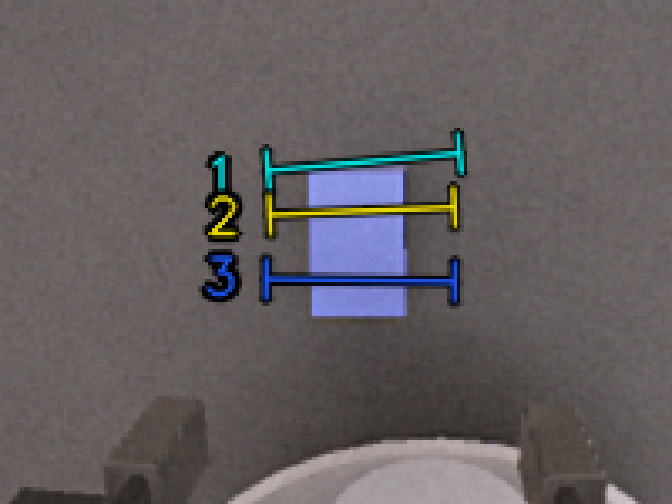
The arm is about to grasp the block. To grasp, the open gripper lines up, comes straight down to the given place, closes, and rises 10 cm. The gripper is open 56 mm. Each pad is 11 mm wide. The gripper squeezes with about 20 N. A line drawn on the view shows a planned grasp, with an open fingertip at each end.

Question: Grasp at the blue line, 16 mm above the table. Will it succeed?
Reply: Yes
